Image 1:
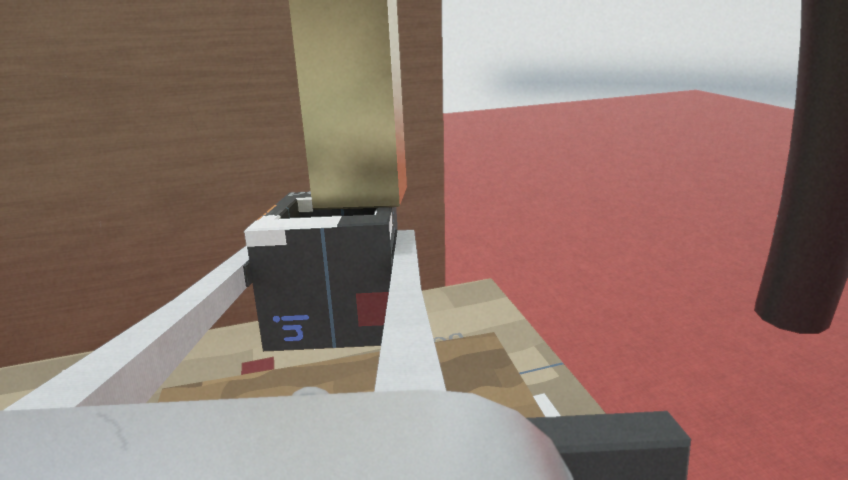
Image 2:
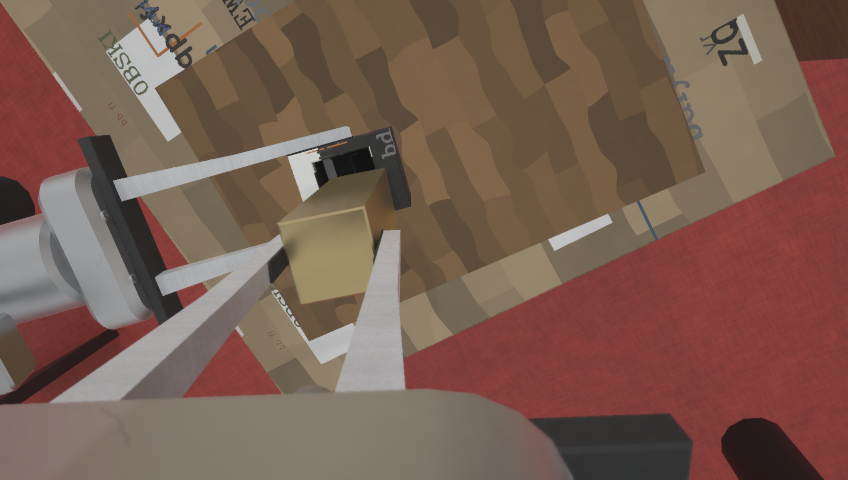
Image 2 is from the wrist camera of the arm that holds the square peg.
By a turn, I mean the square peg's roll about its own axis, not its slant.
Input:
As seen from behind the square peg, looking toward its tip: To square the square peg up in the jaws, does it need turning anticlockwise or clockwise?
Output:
Clockwise
